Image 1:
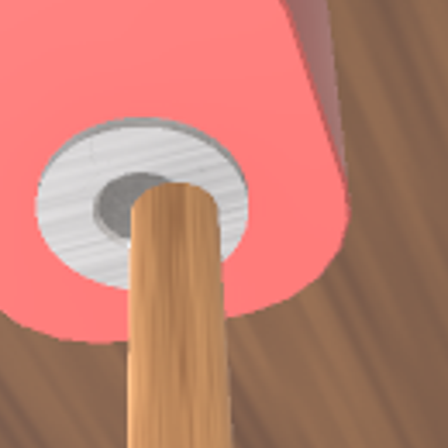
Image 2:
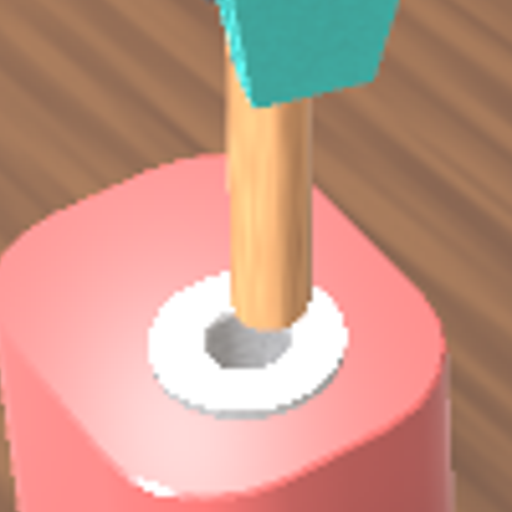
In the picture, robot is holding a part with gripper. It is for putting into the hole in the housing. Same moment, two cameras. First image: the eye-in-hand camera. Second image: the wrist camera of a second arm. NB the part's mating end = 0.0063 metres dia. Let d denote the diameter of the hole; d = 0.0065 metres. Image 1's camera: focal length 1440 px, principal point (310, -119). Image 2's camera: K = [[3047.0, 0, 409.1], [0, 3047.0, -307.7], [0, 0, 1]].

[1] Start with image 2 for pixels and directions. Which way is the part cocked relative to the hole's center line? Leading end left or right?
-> left
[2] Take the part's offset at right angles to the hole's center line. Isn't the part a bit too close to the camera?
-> No
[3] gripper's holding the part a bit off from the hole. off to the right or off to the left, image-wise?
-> to the right
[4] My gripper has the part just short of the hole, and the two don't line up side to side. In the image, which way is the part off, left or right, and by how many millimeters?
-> Right, 2 mm
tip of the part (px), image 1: (174, 212)
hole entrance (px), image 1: (142, 211)
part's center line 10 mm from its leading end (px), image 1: (177, 316)
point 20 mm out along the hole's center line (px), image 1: (126, 431)
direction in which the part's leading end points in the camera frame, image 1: [-0.10, -0.49, 0.87]
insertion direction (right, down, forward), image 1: [-0.05, -0.47, 0.88]
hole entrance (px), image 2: (247, 338)
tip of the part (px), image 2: (271, 305)
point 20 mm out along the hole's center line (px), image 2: (231, 145)
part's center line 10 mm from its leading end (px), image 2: (270, 211)
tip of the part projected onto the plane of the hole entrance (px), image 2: (272, 320)
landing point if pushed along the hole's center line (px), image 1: (175, 197)
